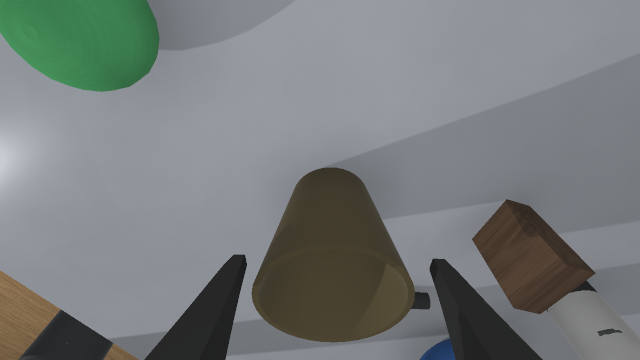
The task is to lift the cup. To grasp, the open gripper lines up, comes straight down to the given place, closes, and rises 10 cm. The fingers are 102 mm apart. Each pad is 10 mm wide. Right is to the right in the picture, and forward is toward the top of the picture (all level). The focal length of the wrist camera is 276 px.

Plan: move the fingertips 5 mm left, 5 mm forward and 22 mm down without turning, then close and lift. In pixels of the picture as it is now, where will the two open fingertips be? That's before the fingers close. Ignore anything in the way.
(246, 225) and (413, 228)

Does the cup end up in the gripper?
Yes.
